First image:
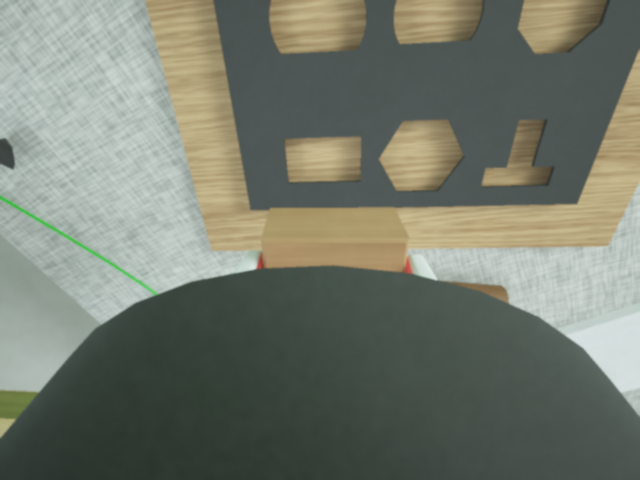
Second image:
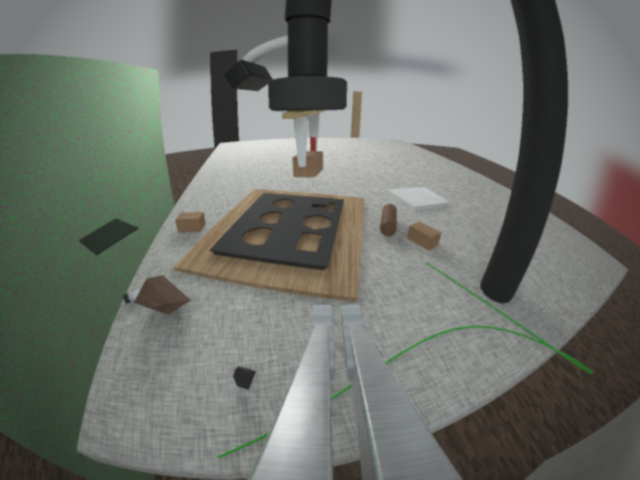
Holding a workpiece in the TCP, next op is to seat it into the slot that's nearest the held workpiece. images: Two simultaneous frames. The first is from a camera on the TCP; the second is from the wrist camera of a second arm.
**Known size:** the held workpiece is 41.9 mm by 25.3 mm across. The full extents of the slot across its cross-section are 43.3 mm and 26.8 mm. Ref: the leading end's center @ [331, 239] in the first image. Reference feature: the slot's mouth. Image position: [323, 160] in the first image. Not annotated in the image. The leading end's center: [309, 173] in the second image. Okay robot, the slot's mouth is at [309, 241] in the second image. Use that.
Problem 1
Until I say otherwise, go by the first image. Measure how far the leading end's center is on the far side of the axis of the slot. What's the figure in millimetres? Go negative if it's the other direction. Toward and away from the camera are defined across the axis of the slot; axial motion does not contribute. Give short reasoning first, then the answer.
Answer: The first image: leading end at [331, 239], slot at [323, 160]
The second image: leading end at [309, 173], slot at [309, 241]
Let g be the gap along the axis, d the offset away from the first image's camera, and s the offset to the right in the first image
s ≈ 6.4 mm
In the first image it looks 26.7 mm out along the axis: 0.33 g + 0.94 d - 0.04 s = 26.7
In the second image it looks 77.9 mm out along the axis: 0.85 g - 0.16 d + 0.5 s = 77.9
Solving: g = 87.5 mm, d = -2.0 mm
=> -2.0
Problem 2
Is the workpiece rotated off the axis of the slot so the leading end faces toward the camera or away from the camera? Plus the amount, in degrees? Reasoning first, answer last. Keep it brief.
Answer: If it were straight, the workpiece would be seen about 32° from end-on
It's seen about 29° from end-on
Its tail end leans 32 - 29 = 3° toward the camera, so its leading end points away from the camera
=> 3° away
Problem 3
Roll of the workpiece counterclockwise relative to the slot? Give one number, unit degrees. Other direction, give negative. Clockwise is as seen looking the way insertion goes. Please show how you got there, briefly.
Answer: Across its leading end, its midline runs from [275, 239] to [387, 239]
Matched to the slot, that would run from [275, 241] to [387, 236]
So it's rolled about 3° clockwise
=> -3
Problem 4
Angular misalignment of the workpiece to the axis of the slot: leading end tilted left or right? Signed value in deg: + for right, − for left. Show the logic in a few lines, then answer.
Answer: Leading end at [331, 239]
10 mm back along its center line: [332, 253]
If it were straight, that would be at [330, 255]
The difference has a component of 1.6 px right
At about 3.02 px/mm, that's 1.6 / 3.02 = 0.5 mm
Its tail end leans asin(0.5 / 10) = 3° that way, so its leading end points left
=> -3
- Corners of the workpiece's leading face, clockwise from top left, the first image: [273, 209], [390, 209], [384, 266], [277, 266]
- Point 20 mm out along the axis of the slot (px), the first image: [321, 173]
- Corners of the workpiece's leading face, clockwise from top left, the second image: [294, 177], [304, 169], [322, 169], [315, 177]
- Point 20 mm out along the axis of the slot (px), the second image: [309, 227]
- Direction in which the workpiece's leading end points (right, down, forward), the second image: [0.02, 0.90, 0.44]
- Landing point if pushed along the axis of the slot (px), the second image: [308, 238]
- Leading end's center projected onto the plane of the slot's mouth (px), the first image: [334, 157]
